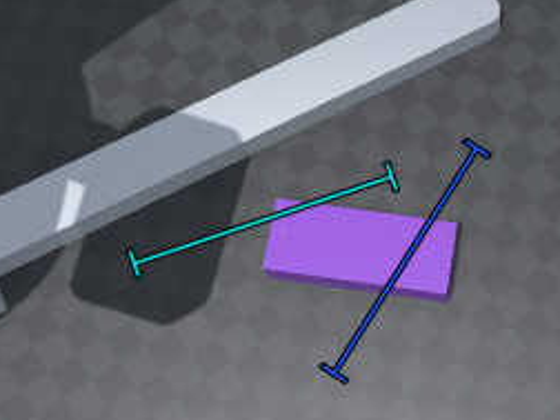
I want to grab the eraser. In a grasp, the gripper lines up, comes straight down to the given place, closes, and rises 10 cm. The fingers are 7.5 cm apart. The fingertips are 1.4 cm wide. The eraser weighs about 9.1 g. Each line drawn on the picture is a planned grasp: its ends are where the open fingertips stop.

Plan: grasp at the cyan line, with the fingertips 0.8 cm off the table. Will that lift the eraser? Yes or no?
No
